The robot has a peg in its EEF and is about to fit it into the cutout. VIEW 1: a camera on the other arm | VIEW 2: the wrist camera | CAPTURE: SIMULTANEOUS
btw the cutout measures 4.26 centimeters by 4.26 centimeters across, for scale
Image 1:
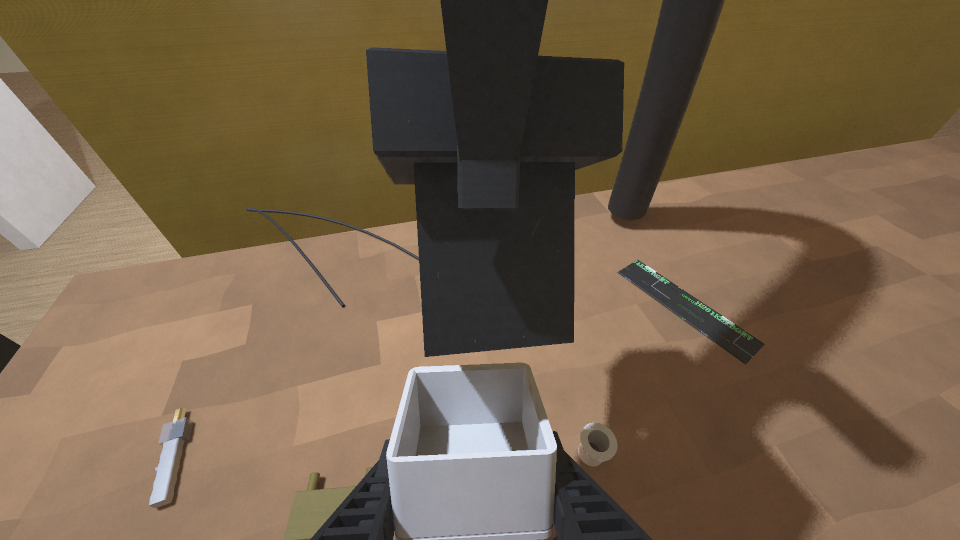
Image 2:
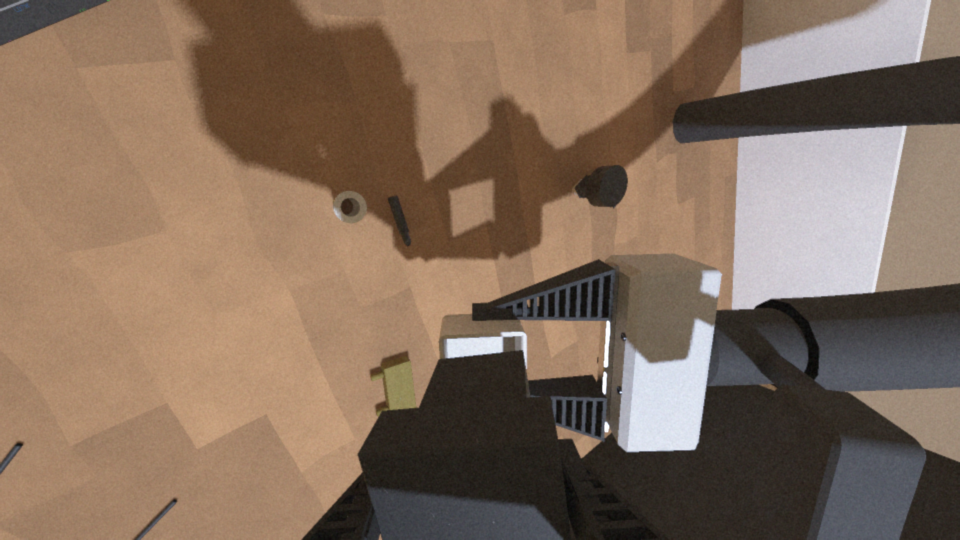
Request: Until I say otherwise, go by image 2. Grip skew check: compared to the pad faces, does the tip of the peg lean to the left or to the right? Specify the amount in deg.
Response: right, 8°
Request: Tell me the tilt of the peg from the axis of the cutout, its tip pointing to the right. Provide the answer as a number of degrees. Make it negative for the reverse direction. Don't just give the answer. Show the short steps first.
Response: Tip at (487, 392)
50 mm back along its center line: (477, 477)
If it were straight, that would be at (496, 476)
The difference has a component of 19.7 px to the left
At about 2.93 px/mm, that's 19.7 / 2.93 = 6.7 mm
Its rear end leans asin(6.7 / 50) = 8° that way, so its tip points to the right
Final answer: 8
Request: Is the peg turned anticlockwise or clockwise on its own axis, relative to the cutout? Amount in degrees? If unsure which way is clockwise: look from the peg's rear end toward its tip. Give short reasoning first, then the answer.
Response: Across its tip, its midline runs from (446, 396) to (529, 388)
Matched to the cutout, that would run from (445, 391) to (529, 393)
So it's rolled about 8° anticlockwise
Final answer: anticlockwise, 8°
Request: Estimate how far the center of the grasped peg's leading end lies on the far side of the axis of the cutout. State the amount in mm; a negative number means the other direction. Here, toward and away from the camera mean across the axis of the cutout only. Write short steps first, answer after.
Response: Image 2: tip at (487, 392), cutout at (483, 373)
Image 1: tip at (487, 327), cutout at (470, 402)
Let g be the gap along the axis, d the offset away from image 2's camera, and s the offset to the right in image 2
s ≈ 0.6 mm
In image 2 it looks 8.8 mm out along the axis: 0.5 g + 0.86 d = 8.8
In image 1 it looks 22.1 mm out along the axis: 0.8 g - 0.05 d - 0.59 s = 22.1
Solving: g = 27.7 mm, d = -5.9 mm
Final answer: -5.9
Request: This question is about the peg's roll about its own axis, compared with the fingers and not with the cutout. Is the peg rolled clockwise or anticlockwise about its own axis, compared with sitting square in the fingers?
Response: anticlockwise
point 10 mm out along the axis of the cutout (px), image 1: (470, 376)
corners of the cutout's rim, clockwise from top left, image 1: (416, 370), (522, 366), (547, 446), (396, 454)
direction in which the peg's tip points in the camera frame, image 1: [0.03, 0.99, 0.14]
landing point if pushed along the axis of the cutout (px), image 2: (483, 363)
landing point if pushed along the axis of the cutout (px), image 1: (488, 401)
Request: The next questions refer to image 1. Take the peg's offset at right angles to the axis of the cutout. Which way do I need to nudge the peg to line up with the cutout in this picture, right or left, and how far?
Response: Left, 5.9 mm
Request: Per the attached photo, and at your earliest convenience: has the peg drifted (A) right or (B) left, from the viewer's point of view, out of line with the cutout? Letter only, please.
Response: A
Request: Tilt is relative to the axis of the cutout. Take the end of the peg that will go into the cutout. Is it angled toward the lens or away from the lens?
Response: Toward the lens
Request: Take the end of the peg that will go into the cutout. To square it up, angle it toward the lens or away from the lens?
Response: Away from the lens
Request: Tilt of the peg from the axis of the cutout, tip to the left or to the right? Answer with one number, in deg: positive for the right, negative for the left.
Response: 1
